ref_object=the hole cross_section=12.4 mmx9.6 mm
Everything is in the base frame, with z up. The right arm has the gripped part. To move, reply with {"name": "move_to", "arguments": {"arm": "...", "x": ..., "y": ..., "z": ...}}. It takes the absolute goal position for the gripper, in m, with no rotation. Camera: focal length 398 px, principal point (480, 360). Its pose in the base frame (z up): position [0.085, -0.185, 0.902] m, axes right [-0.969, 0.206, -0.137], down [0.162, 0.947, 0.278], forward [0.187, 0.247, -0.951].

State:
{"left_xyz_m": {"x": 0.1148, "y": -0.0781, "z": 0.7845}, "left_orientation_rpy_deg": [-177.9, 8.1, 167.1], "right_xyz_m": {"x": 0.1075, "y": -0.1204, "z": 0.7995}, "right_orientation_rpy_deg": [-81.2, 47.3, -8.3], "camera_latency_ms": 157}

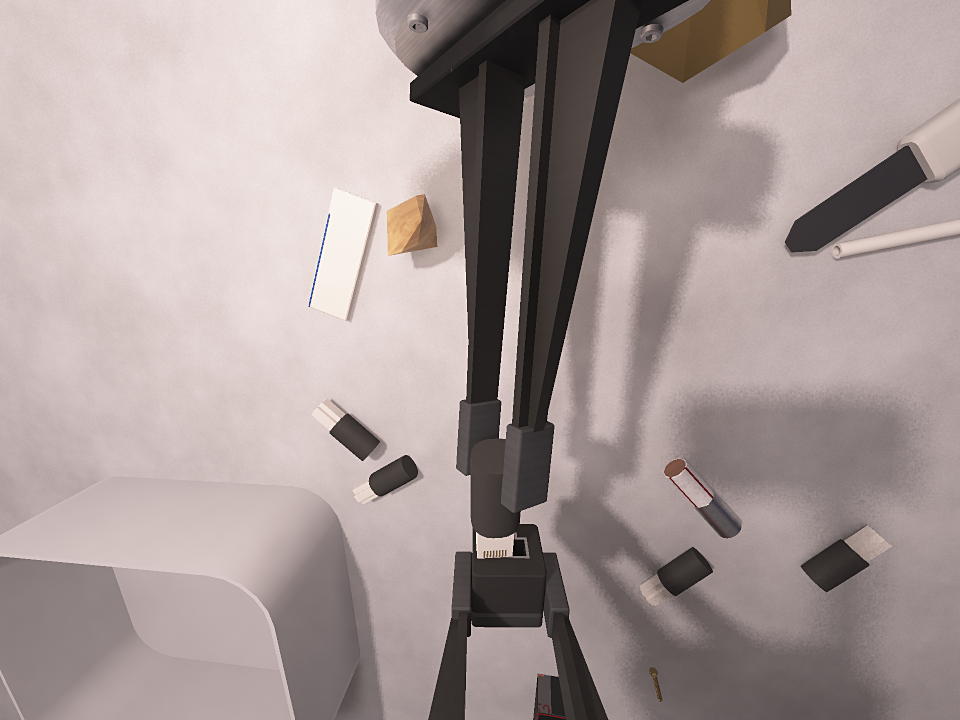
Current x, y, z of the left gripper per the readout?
{"x": 0.1148, "y": -0.0781, "z": 0.7845}

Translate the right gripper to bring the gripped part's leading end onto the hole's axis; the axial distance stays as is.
{"name": "move_to", "arguments": {"arm": "right", "x": 0.1032, "y": -0.1195, "z": 0.7967}}

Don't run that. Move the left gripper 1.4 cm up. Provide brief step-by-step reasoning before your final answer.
Now at {"x": 0.1148, "y": -0.0781, "z": 0.7845}
Move by {"x": 0.0000, "y": 0.0000, "z": 0.0140}
x: 0.1148 + 0.0000 = 0.1148
y: -0.0781 + 0.0000 = -0.0781
z: 0.7845 + 0.0140 = 0.7985
So: {"name": "move_to", "arguments": {"arm": "left", "x": 0.1148, "y": -0.0781, "z": 0.7985}}
